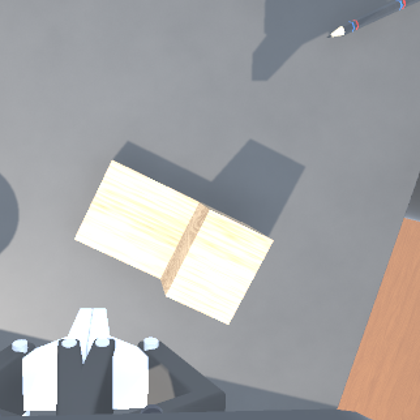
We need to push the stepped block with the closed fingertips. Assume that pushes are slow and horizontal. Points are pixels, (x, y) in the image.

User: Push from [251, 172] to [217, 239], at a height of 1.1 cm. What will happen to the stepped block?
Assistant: It slides, and turns clockwise by about 10° (seen from above).

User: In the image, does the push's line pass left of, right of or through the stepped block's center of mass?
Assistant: Right of it
